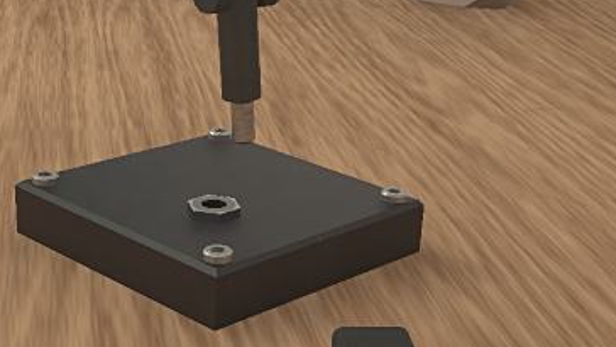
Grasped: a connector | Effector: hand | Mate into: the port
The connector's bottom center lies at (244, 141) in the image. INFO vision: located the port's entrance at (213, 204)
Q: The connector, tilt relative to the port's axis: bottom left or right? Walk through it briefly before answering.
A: Bottom at (244, 141)
30 mm back along its center line: (237, 15)
If it were straight, that would be at (248, 13)
The difference has a component of 11.1 px left
At about 4.42 px/mm, that's 11.1 / 4.42 = 2.5 mm
Its top leans asin(2.5 / 30) = 5° that way, so its bottom points right
Answer: right
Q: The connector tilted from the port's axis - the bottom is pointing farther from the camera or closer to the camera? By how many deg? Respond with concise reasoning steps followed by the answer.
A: If it were straight, the connector would be seen about 73° from end-on
It's seen about 70° from end-on
Its top leans 73 - 70 = 3° closer to the camera, so its bottom points farther from the camera
Answer: farther, 3°
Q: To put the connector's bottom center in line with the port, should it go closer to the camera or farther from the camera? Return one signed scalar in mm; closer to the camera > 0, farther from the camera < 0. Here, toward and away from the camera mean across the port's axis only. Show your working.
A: Bottom at (244, 141), port at (213, 204)
Gap along the axis ≈ 13.5 mm
Pushed straight in, it lands at (242, 195)
Its miss has a component of 9.5 px farther from the camera
Scale that way ≈ 1.44 px/mm
Offset = 9.5 / 1.44 = 6.6 mm
Answer: +6.6
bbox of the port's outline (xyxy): [201, 199, 226, 208]
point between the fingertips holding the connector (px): (237, 8)
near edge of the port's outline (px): (213, 208)
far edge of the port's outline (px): (214, 199)
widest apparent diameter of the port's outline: 26 px
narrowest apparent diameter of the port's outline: 9 px
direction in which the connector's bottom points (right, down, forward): [0.04, 0.87, 0.49]
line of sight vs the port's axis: 70°
